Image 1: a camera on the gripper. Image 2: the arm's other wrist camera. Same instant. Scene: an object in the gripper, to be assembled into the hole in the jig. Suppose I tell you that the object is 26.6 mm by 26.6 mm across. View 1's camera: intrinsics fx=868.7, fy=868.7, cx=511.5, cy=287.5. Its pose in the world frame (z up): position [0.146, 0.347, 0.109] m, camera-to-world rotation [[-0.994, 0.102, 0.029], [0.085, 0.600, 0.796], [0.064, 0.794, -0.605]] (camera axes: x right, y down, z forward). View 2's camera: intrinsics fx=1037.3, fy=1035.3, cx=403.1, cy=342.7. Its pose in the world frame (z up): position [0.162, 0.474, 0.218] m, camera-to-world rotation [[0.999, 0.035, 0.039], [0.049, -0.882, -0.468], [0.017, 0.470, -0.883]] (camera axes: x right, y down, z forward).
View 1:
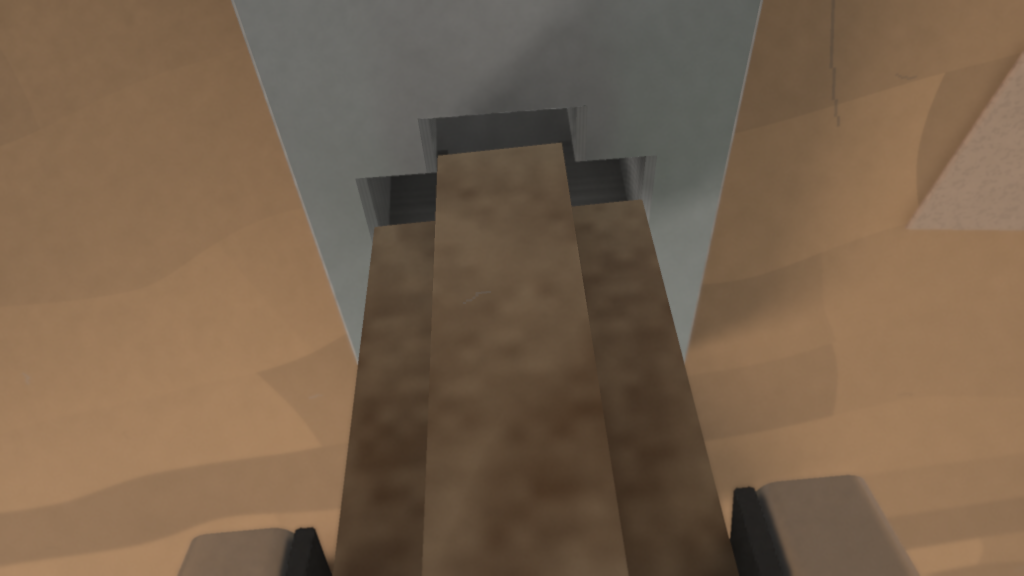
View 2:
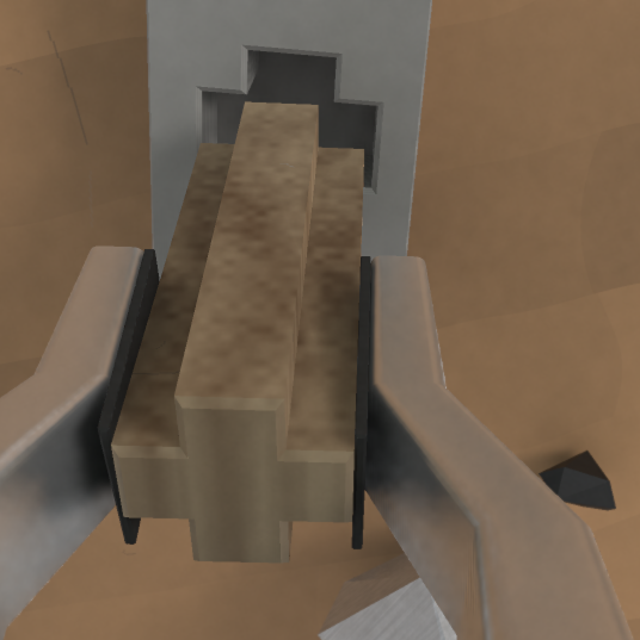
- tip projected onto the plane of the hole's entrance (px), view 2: (287, 160)

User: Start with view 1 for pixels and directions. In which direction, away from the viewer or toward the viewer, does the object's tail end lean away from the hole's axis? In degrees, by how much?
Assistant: toward, 11 deg

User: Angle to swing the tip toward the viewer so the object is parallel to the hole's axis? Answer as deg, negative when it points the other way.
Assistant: 11

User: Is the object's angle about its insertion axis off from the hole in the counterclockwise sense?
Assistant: Yes.
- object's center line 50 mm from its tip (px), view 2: (254, 365)
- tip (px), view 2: (283, 174)
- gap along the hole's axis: 7.4 mm
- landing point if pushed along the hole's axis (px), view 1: (508, 199)
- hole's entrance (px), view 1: (509, 219)

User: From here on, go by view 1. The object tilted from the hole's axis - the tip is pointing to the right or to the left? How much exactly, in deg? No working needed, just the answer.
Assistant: right, 1 deg
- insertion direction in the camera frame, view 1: [-0.06, -0.79, 0.61]
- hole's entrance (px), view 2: (288, 142)
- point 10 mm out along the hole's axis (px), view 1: (515, 290)
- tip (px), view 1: (512, 252)

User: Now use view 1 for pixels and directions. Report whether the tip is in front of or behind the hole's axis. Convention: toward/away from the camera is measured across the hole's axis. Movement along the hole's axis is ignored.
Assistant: in front

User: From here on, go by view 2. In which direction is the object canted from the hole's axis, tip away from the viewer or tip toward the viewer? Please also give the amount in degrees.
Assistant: toward, 10 deg
